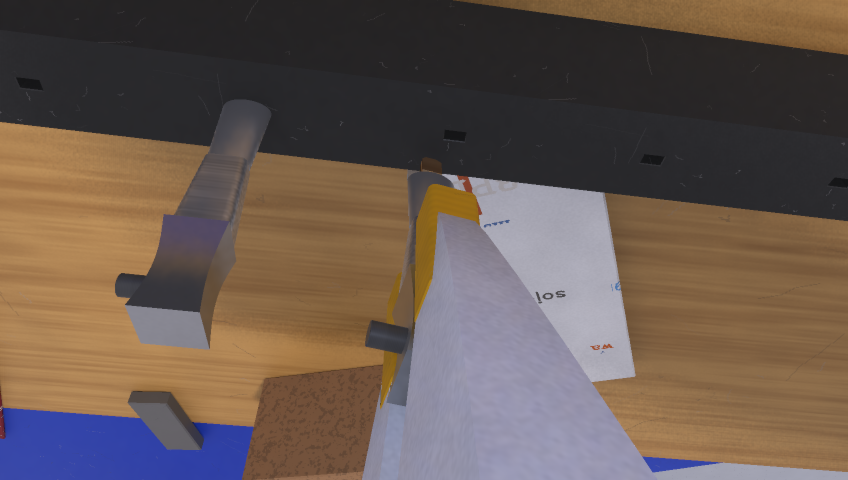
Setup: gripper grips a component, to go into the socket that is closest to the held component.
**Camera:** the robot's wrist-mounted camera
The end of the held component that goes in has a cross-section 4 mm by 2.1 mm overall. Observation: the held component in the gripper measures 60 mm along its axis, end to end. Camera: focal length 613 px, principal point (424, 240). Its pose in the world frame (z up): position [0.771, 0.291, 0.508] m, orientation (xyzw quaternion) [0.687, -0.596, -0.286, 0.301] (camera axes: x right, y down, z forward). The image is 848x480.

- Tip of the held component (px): (430, 160)
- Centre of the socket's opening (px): (454, 136)
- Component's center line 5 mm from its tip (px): (430, 172)
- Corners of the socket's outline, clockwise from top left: (445, 130), (466, 132), (464, 142), (443, 139)
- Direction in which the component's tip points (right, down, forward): [0.00, -0.58, 0.82]
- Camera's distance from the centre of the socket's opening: 12.5 cm
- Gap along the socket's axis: 2 mm
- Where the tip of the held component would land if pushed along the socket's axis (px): (430, 155)
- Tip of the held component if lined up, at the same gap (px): (454, 141)
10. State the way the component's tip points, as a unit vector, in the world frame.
[-0.24, 0.00, -0.97]
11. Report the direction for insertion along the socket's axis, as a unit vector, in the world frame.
[0.00, 0.00, -1.00]
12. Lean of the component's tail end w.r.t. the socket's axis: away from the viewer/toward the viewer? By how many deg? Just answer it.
Toward, 13.9°
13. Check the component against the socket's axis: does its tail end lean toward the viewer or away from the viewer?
Toward
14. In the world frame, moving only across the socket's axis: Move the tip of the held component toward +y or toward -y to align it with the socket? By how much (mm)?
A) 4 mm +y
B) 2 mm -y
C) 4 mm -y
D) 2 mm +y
C
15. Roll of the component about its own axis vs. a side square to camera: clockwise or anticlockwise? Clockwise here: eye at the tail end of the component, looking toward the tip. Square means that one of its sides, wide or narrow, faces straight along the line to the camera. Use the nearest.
Clockwise
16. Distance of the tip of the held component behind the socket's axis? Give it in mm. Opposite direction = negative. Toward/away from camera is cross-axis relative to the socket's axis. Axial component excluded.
5
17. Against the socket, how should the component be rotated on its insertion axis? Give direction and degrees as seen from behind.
Anticlockwise 9.3°
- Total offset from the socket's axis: 7 mm
